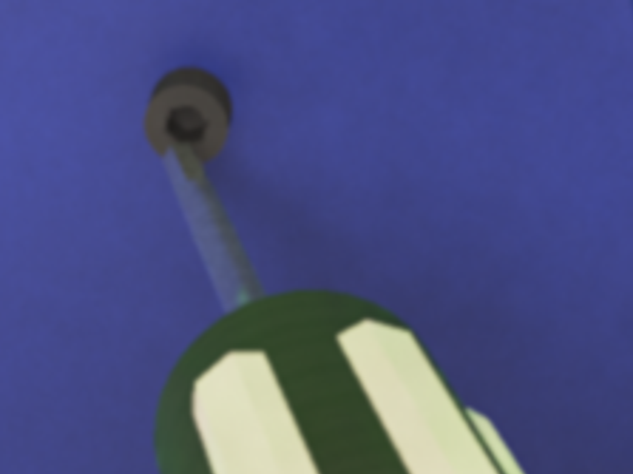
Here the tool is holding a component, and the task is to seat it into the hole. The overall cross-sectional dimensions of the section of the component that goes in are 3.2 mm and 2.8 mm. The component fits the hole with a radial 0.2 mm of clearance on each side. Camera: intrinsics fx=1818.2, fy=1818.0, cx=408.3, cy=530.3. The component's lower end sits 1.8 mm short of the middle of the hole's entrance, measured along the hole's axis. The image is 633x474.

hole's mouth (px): (185, 126)
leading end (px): (180, 158)
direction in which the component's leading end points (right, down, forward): [-0.25, -0.49, 0.84]
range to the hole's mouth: 16.2 cm
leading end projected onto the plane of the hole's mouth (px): (182, 150)
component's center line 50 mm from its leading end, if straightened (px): (97, 455)

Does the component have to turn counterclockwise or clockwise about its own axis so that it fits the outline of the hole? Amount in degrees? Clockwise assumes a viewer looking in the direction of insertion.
counterclockwise, 14°

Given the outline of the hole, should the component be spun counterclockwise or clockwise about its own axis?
counterclockwise

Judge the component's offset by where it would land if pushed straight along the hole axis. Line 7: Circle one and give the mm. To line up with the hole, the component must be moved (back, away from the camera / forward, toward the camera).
Forward, toward the camera, 2.2 mm

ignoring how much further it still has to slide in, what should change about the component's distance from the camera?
make it closer

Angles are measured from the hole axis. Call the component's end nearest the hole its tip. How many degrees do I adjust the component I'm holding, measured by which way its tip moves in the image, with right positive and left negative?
13°

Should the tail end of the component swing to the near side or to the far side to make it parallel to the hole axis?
far side
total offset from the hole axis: 2.2 mm
